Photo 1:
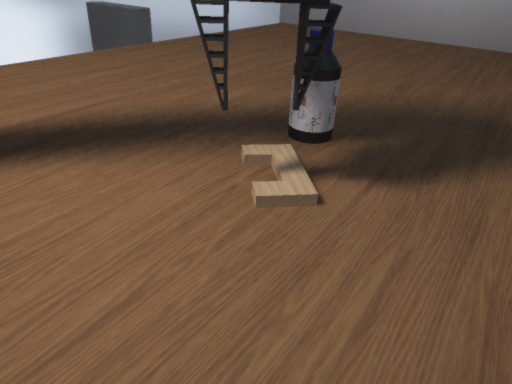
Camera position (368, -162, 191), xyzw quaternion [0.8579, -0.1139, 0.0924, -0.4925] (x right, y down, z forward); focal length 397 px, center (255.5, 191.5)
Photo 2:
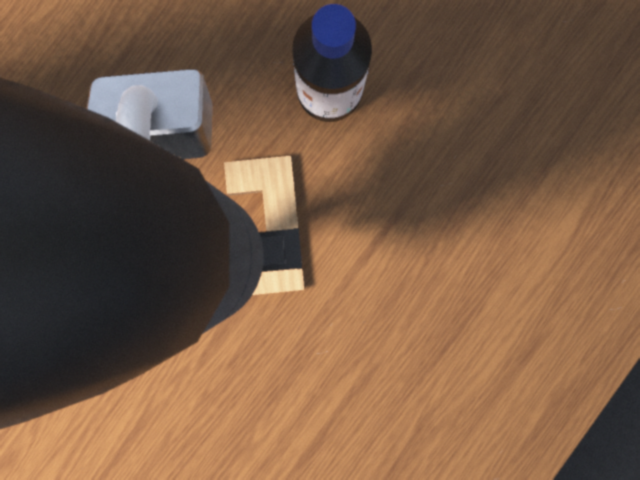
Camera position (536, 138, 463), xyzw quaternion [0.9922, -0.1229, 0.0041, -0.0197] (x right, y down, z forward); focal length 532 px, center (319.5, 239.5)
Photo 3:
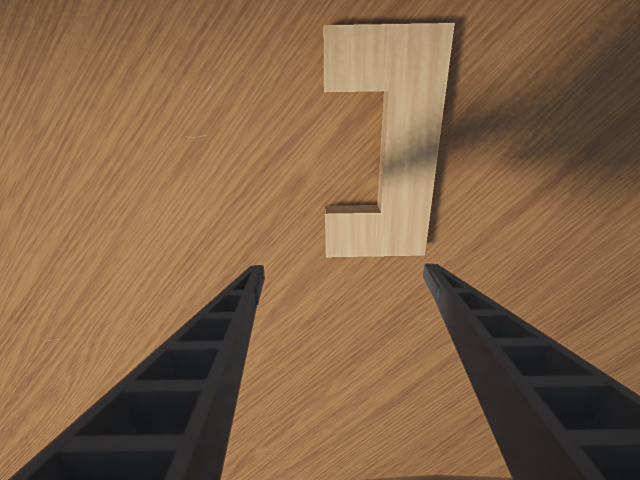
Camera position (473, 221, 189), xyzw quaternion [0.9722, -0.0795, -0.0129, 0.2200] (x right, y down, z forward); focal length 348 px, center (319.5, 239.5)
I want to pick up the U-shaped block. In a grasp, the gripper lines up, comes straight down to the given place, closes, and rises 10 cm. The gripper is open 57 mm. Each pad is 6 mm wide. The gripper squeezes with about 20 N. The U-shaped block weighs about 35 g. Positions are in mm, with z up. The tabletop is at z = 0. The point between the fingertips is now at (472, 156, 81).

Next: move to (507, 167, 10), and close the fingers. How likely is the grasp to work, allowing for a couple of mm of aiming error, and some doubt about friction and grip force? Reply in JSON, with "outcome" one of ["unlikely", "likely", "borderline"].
{"outcome": "borderline"}
